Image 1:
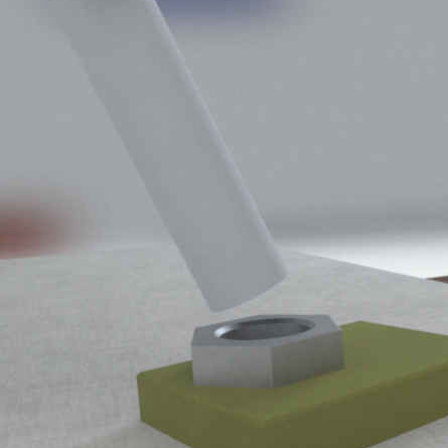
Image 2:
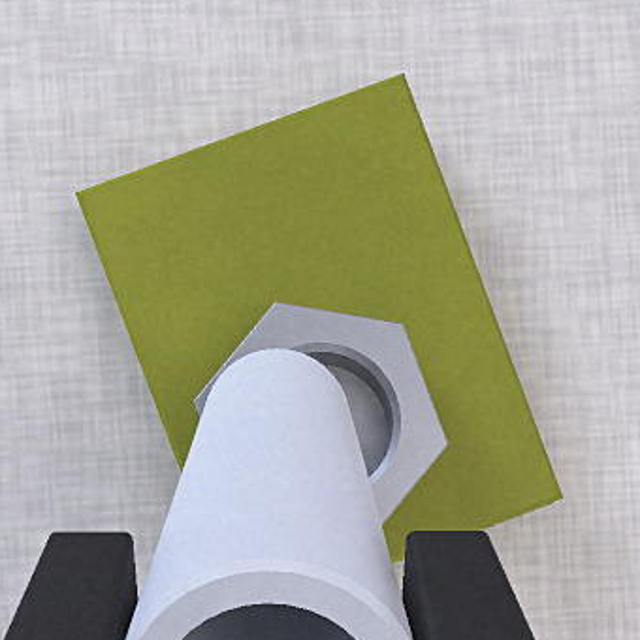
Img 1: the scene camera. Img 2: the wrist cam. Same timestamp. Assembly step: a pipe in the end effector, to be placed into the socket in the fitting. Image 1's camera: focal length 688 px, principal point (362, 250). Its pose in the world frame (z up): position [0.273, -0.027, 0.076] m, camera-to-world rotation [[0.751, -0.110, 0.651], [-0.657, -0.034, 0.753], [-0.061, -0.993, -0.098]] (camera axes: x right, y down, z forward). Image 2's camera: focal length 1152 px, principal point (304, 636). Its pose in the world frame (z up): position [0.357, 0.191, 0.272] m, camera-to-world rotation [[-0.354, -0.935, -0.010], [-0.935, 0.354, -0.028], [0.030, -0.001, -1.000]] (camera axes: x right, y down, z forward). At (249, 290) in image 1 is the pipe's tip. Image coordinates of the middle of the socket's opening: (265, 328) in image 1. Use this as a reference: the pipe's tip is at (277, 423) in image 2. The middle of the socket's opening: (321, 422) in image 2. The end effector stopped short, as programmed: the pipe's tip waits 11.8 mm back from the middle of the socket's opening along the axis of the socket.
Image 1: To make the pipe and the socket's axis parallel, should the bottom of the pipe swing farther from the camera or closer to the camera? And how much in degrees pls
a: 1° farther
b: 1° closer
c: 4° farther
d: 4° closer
d
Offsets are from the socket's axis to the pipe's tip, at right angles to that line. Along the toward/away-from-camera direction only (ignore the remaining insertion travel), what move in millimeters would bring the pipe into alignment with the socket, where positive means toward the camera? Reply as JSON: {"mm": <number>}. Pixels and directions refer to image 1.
{"mm": 8.7}
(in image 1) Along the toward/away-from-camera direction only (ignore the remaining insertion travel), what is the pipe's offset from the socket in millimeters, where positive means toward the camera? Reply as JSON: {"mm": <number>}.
{"mm": -8.7}
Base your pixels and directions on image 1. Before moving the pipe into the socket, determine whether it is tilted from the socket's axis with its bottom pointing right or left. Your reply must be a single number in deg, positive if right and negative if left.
22
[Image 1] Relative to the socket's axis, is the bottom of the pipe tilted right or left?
right
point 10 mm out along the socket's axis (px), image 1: (263, 298)
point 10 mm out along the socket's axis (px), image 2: (323, 413)
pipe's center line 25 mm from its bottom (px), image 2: (276, 451)
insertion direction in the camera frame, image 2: [-0.03, 0.00, 1.00]
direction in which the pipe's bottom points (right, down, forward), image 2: [-0.02, -0.37, 0.93]
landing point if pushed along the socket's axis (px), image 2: (276, 434)
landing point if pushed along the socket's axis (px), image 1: (252, 324)
